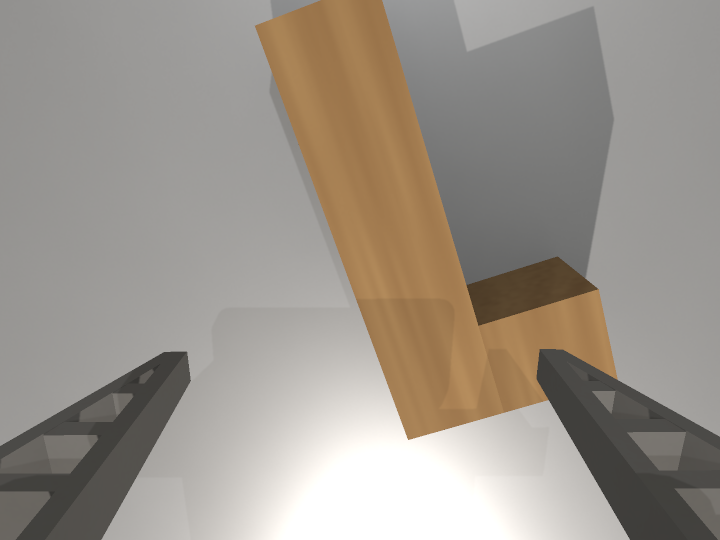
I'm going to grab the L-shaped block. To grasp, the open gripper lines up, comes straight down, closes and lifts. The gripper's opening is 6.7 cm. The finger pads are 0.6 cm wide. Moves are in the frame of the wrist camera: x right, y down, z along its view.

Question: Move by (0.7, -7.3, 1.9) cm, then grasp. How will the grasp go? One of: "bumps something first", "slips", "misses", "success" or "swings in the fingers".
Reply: success

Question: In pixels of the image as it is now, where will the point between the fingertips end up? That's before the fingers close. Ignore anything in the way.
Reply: (393, 30)

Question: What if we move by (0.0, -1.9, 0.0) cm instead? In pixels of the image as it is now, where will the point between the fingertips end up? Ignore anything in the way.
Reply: (363, 265)

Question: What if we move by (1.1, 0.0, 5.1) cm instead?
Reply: (398, 332)

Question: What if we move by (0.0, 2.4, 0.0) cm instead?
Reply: (363, 488)

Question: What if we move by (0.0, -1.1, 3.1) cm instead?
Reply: (362, 300)
